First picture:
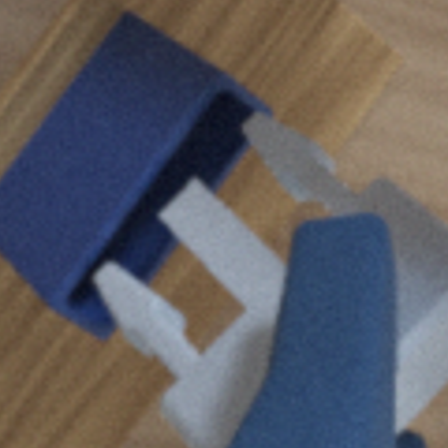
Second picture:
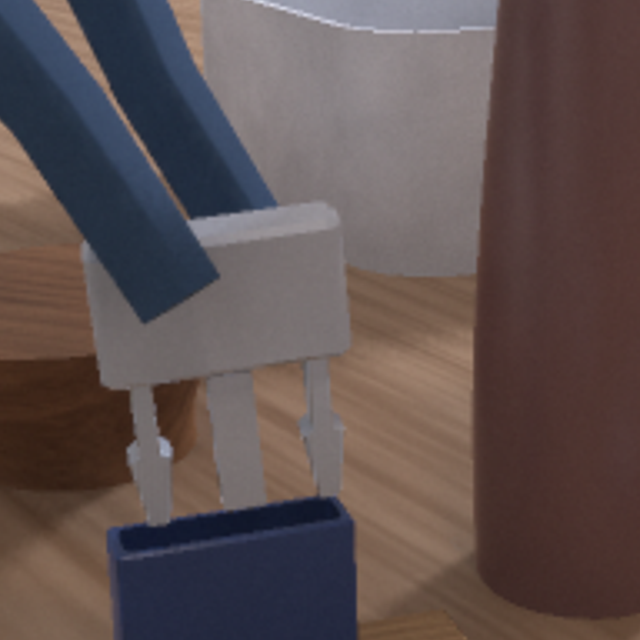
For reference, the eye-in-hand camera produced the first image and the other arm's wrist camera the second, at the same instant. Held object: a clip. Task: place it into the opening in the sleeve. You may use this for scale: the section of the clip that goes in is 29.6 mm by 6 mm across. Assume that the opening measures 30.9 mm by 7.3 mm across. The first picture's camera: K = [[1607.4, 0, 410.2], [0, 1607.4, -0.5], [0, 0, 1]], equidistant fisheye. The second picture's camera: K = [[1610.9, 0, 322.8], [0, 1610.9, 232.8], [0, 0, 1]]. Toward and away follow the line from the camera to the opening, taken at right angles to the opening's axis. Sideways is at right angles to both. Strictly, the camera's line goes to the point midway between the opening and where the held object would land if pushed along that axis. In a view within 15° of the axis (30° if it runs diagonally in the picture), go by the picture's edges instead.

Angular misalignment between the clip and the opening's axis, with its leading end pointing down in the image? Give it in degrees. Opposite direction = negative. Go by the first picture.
-4

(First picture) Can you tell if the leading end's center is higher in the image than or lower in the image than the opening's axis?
higher

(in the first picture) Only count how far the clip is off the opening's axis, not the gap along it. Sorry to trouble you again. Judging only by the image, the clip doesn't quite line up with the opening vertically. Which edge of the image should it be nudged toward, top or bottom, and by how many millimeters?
Bottom, 2.0 mm

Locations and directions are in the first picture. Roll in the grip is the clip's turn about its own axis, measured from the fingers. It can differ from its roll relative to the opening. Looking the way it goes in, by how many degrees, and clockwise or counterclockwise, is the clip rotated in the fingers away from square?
It's rotated 30° counterclockwise away from square.

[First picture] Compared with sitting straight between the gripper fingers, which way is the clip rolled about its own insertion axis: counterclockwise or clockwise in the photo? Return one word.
counterclockwise

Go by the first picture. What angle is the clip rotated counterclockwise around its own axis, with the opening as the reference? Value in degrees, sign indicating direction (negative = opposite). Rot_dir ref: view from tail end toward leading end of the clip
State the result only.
-7

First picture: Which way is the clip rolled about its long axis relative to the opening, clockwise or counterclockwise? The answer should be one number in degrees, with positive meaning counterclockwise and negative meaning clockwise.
-7

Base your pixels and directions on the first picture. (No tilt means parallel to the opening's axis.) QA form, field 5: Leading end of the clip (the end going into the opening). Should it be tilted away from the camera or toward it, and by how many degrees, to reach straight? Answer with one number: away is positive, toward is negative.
4°

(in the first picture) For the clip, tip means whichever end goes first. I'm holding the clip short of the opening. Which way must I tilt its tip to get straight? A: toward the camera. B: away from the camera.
B
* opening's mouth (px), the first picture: (163, 209)
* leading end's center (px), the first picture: (189, 208)
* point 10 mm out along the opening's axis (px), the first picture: (204, 243)
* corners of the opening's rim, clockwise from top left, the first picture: (223, 84), (263, 116), (106, 330), (62, 303)
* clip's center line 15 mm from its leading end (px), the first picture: (255, 274)
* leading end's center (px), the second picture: (243, 499)
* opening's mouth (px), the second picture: (230, 523)
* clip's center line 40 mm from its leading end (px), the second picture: (210, 232)
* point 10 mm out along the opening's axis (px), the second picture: (226, 457)
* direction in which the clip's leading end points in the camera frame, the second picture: [0.09, 0.93, 0.36]
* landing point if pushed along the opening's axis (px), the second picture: (244, 522)
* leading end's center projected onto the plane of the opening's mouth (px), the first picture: (175, 197)
